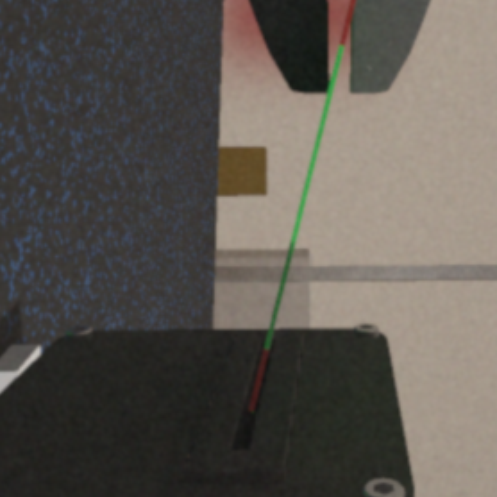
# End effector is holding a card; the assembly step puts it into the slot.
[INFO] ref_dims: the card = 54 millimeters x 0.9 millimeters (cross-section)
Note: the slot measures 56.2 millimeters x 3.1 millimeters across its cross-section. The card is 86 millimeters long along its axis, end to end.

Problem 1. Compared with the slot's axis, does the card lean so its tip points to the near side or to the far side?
far side

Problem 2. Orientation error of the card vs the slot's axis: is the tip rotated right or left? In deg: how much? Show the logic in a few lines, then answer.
Tip at (266,347)
50 mm back along its center line: (321,125)
If it were straight, that would be at (263,116)
The difference has a component of 57.0 px right
At about 4.75 px/mm, that's 57.0 / 4.75 = 12.0 mm
Its back end leans asin(12.0 / 50) = 14° that way, so its tip points left
Answer: left, 14°
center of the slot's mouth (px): (255,385)
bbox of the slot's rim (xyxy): [230, 340, 273, 448]
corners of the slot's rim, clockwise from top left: (261,340), (273,340), (247,448), (230,448)
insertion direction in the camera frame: [0.01, 1.00, 0.04]
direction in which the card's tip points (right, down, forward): [-0.24, 0.96, 0.11]
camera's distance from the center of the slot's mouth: 18.0 cm
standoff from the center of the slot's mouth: 9.1 mm
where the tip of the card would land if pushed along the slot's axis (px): (266,389)
